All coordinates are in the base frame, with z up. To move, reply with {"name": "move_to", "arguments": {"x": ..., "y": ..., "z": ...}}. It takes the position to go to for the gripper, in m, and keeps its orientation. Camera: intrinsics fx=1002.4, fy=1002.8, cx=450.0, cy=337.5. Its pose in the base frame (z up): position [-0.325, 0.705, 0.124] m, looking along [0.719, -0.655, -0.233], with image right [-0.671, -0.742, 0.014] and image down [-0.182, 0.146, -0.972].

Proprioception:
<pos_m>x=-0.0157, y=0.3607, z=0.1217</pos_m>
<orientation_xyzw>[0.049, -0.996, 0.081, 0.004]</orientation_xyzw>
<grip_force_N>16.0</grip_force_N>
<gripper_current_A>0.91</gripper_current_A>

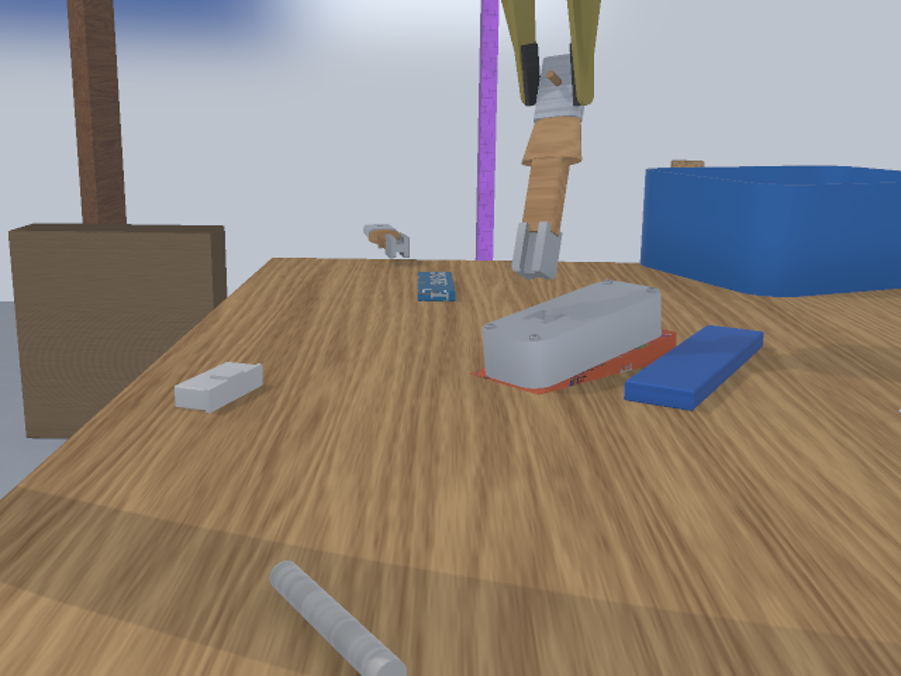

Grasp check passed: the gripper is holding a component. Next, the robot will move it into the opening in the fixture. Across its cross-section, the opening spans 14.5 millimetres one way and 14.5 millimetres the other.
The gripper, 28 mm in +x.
{"name": "move_to", "arguments": {"x": 0.0123, "y": 0.3607, "z": 0.1217}}
